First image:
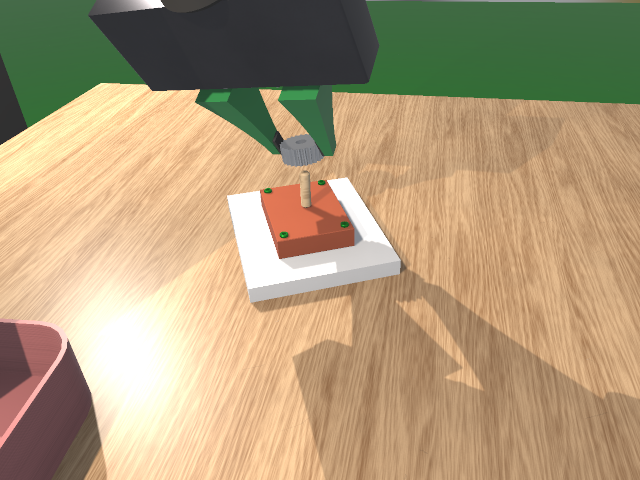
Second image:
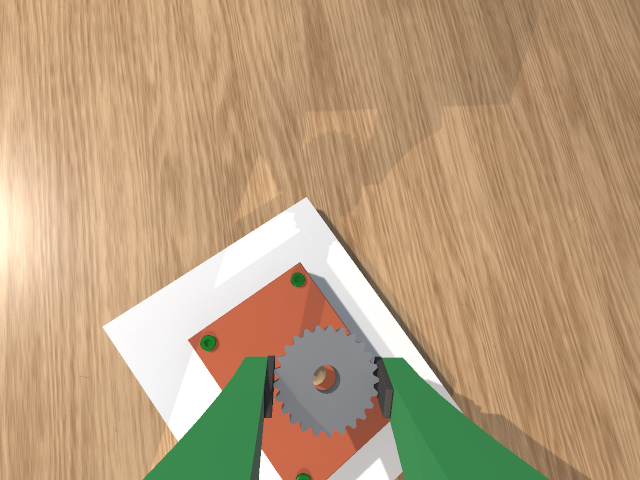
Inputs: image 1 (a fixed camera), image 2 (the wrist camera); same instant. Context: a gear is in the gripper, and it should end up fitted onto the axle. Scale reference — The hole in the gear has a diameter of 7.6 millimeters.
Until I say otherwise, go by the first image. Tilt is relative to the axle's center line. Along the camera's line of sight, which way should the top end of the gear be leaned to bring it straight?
Toward the camera
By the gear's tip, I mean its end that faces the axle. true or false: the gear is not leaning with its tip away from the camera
true
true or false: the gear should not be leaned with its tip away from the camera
false
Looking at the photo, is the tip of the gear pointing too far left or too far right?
It's pointing too far right.
